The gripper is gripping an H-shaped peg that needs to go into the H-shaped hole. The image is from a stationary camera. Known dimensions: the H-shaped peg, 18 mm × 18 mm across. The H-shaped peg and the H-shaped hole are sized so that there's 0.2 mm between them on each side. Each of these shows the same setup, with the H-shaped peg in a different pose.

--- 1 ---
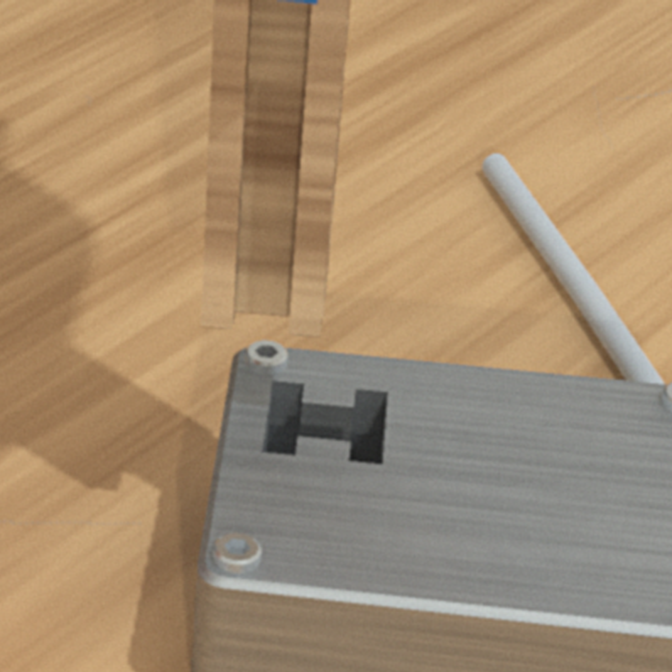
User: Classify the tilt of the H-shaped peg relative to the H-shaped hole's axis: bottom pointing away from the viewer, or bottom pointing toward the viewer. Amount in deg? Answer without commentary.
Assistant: Toward, 1°

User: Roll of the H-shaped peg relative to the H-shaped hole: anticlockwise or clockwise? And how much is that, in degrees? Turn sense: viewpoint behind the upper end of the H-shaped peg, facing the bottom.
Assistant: 0°

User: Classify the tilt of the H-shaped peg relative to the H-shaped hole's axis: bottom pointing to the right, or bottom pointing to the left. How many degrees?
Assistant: Right, 1°
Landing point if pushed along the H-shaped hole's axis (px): x=259, y=388
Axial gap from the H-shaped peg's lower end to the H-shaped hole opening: 16.6 mm

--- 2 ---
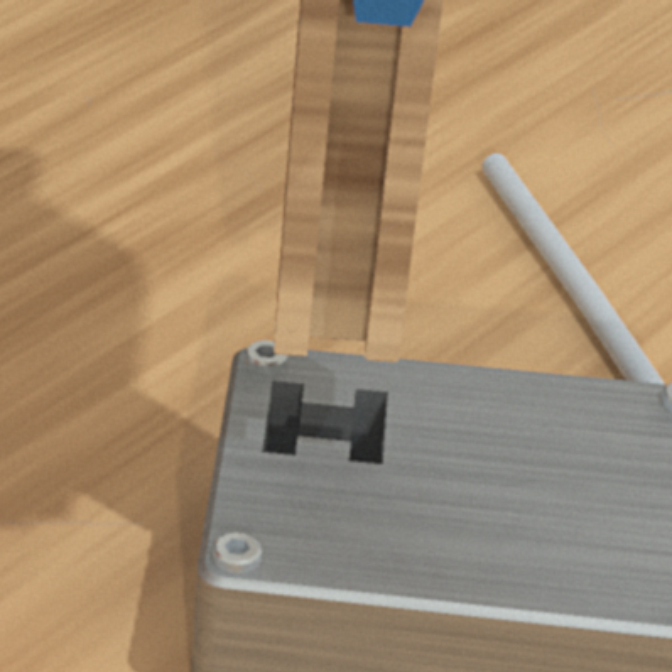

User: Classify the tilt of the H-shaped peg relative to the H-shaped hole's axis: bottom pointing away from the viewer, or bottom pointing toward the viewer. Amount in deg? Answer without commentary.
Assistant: 0°

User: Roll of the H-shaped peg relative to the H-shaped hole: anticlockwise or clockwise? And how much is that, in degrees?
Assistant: Anticlockwise, 3°

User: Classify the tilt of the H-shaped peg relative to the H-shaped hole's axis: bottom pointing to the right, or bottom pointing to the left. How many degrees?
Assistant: 0°
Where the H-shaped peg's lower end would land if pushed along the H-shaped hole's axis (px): x=325, y=430
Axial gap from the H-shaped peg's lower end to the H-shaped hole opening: 20.0 mm

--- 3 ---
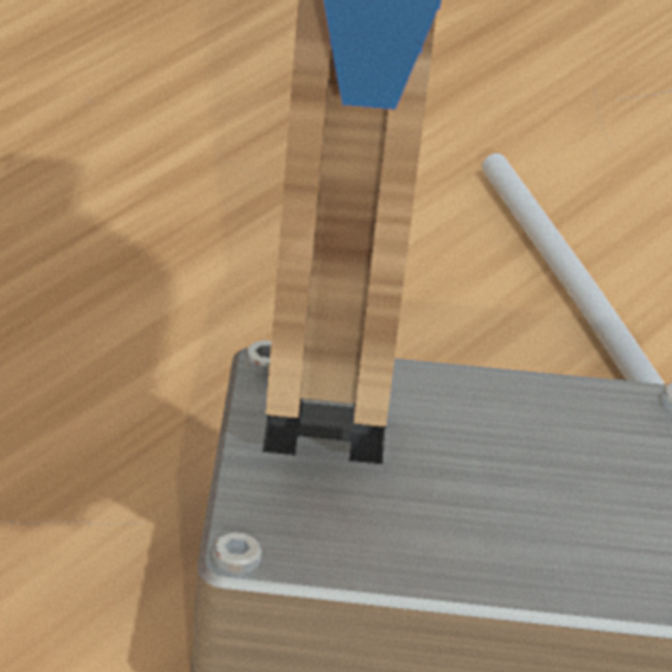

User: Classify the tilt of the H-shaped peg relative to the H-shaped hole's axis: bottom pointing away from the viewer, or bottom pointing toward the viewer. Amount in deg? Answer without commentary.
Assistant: 0°

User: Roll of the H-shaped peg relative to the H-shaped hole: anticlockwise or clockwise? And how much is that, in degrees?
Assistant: 0°

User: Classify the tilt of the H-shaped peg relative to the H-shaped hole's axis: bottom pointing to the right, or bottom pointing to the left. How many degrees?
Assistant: 0°
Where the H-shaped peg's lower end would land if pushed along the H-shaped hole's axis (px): x=326, y=421
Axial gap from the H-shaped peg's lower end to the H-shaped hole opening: 6.6 mm
